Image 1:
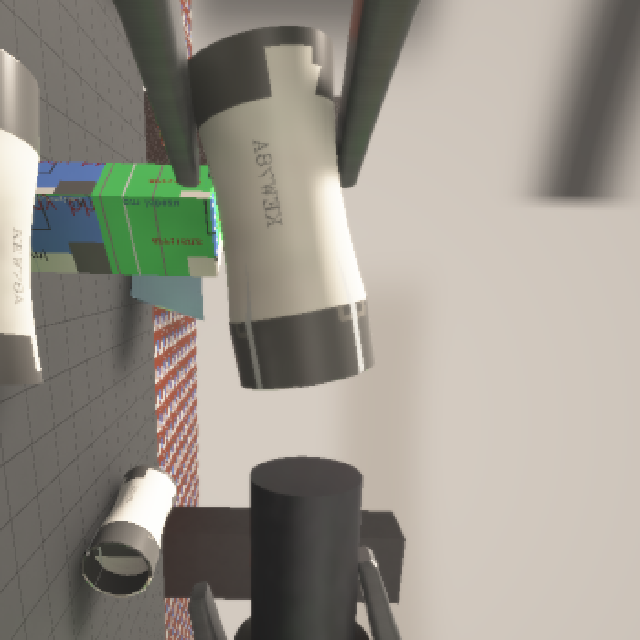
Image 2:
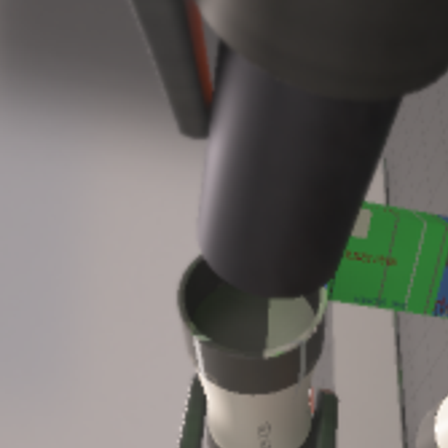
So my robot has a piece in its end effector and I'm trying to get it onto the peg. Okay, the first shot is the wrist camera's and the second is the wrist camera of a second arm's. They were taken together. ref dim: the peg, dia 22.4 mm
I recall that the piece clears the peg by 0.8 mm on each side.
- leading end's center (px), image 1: (307, 373)
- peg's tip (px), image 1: (305, 474)
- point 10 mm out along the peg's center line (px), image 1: (306, 425)
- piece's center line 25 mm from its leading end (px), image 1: (285, 241)
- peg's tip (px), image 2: (270, 238)
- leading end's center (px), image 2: (252, 294)
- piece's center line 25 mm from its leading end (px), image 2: (257, 370)
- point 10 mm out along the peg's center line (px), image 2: (260, 279)
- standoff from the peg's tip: 20 mm
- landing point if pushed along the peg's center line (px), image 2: (270, 218)
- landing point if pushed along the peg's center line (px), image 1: (305, 467)

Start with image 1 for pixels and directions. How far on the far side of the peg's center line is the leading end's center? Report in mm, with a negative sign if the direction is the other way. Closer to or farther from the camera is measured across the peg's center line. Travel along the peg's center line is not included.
4

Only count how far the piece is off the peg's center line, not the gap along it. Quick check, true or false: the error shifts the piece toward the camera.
False

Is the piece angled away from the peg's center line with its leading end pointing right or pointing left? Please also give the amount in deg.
10° right

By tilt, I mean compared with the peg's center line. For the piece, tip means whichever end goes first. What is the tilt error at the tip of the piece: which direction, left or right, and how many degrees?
Right, 10°
